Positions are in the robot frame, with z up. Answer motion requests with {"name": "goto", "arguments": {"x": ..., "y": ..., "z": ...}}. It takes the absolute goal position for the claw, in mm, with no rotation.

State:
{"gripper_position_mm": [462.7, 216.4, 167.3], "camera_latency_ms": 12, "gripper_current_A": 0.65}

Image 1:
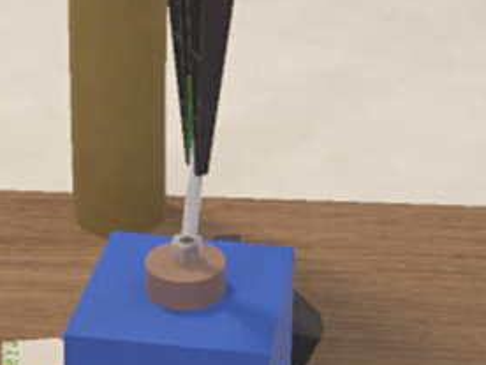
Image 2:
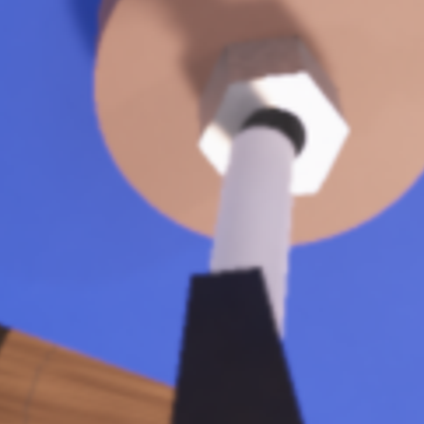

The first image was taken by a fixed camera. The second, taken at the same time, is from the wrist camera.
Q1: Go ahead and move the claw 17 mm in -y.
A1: {"name": "goto", "arguments": {"x": 462.7, "y": 199.4, "z": 167.3}}
